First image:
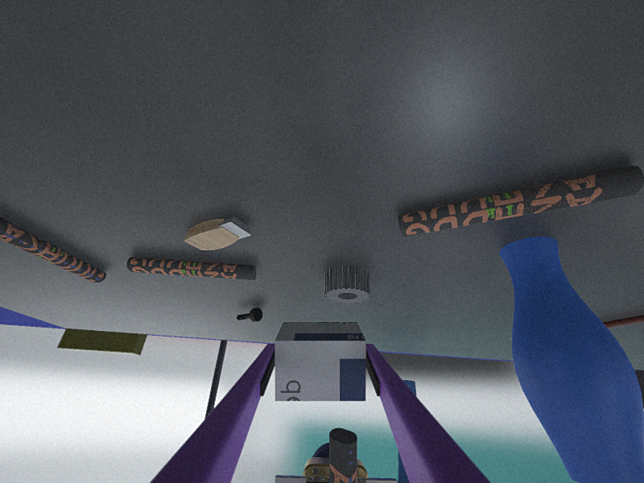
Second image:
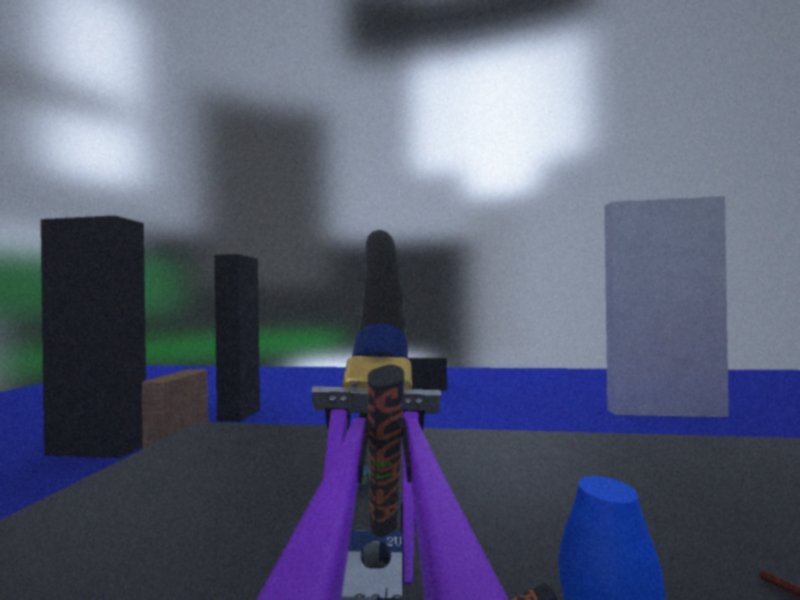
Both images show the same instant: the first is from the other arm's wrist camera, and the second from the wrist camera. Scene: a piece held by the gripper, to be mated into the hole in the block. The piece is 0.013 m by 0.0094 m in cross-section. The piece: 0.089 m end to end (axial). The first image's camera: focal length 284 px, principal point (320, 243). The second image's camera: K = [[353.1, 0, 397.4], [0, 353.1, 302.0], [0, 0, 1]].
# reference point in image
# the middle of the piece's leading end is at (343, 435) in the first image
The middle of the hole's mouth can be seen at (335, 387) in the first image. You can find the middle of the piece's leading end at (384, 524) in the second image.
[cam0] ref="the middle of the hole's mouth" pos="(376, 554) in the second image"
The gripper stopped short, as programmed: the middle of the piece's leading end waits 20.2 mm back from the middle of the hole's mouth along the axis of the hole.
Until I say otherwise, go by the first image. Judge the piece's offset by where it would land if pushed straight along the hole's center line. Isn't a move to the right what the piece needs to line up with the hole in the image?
No

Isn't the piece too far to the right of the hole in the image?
Yes

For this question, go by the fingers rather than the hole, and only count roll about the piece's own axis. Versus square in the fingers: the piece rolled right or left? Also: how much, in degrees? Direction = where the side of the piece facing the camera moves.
Left, 26°

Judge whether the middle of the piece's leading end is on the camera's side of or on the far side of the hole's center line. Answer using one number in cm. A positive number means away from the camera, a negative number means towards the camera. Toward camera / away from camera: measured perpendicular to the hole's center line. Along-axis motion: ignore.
-0.31

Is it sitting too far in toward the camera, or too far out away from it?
Too far in toward the camera

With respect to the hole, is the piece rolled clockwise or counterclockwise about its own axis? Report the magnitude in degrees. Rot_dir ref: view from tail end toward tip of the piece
Counterclockwise, 28°
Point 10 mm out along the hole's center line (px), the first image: (335, 409)
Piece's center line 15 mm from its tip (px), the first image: (342, 468)
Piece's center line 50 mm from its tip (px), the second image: (385, 452)
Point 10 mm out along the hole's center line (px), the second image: (376, 543)
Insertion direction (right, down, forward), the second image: [-0.03, 0.87, 0.49]
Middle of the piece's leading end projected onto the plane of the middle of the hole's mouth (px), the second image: (383, 547)
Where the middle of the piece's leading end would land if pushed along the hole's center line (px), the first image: (343, 391)
